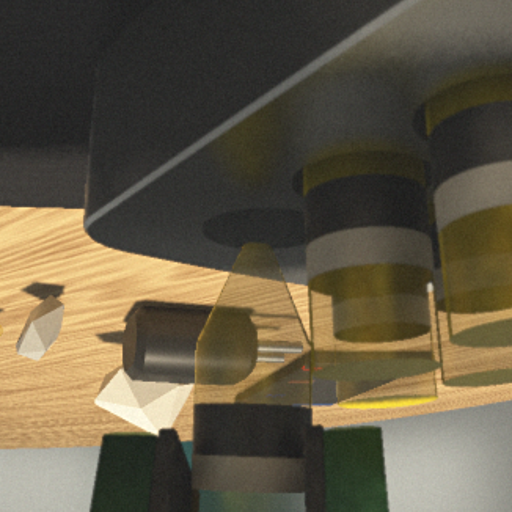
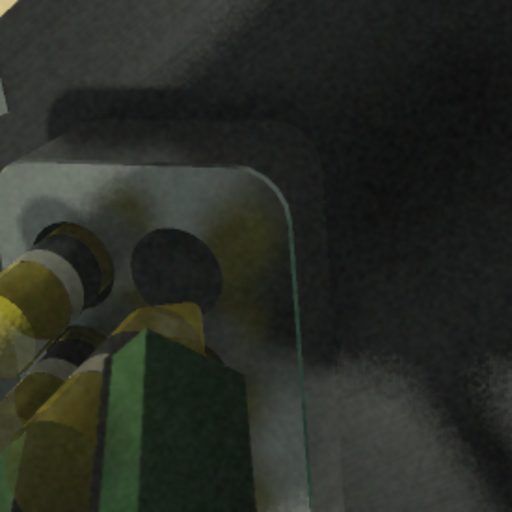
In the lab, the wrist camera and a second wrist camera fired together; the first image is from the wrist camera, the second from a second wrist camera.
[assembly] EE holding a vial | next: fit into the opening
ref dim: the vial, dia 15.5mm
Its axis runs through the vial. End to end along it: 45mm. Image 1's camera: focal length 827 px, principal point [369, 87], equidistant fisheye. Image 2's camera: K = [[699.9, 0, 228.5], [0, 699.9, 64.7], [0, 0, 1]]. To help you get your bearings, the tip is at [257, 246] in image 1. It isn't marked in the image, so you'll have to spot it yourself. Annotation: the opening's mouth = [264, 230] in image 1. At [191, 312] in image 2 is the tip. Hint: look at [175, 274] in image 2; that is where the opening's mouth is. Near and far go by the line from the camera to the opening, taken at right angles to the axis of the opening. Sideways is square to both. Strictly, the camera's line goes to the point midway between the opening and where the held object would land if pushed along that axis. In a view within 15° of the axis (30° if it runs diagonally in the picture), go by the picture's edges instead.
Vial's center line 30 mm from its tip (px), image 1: [251, 465]
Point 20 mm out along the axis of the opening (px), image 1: [268, 363]
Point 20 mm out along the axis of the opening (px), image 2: [128, 333]
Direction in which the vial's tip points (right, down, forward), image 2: [0.31, -0.13, 0.94]
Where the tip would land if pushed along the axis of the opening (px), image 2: [200, 299]
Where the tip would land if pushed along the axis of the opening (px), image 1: [256, 215]
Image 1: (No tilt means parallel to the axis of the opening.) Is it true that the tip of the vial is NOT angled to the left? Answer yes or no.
yes
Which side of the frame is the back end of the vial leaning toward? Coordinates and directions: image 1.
Left
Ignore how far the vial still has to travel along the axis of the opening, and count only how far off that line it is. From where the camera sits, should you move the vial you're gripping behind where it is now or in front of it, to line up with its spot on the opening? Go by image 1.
Behind
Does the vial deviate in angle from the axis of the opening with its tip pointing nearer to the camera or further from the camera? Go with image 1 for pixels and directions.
Nearer
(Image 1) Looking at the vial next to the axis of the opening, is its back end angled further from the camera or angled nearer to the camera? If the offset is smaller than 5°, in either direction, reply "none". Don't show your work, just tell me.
none
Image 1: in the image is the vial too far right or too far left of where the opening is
too far left
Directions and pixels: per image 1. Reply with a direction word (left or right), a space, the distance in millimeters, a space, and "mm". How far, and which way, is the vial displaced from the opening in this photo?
left 1.0 mm
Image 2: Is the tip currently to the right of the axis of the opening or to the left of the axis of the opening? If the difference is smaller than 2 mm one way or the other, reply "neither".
Right
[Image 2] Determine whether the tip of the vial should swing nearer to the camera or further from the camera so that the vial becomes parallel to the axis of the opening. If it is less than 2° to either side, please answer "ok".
Nearer
